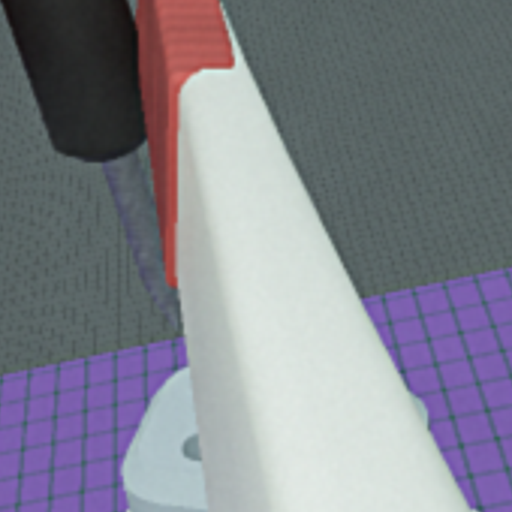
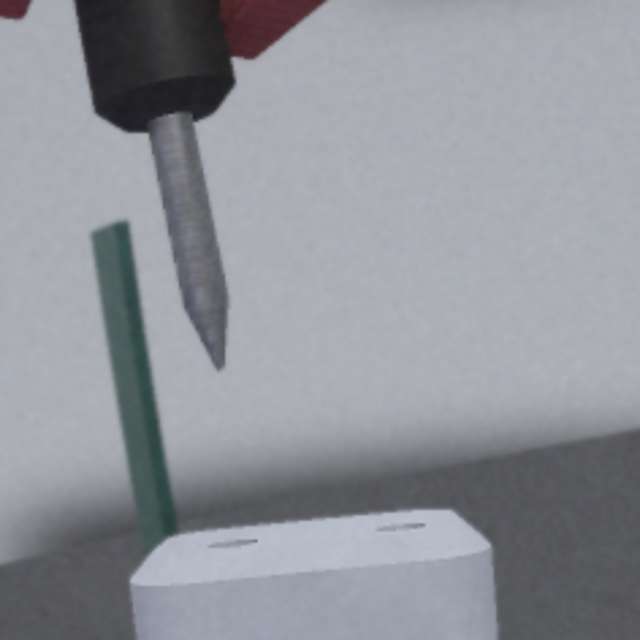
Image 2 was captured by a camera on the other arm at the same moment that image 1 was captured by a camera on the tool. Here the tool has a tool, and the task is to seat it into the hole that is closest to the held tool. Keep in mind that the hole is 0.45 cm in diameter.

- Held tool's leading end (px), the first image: (178, 328)
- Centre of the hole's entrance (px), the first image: (202, 446)
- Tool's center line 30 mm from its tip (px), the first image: (89, 73)
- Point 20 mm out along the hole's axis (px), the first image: (168, 277)
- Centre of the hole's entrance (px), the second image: (232, 543)
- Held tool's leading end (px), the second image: (220, 370)
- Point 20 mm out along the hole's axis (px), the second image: (209, 315)
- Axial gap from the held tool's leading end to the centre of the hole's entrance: 1.51 cm
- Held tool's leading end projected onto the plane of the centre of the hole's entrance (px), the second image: (238, 545)
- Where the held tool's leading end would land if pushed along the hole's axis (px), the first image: (204, 456)
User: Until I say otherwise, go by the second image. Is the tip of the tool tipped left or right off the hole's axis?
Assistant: Right
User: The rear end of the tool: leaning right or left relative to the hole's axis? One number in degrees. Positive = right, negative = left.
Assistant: -7
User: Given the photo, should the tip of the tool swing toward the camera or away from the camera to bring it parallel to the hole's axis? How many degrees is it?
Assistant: Toward, 3°
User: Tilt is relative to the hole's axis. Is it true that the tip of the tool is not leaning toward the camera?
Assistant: Yes
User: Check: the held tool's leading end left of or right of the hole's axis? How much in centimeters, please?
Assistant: Right, 0.05 cm
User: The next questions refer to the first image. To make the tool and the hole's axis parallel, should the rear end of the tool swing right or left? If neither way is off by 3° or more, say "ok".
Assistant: Right
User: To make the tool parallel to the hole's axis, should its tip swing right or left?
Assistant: Left
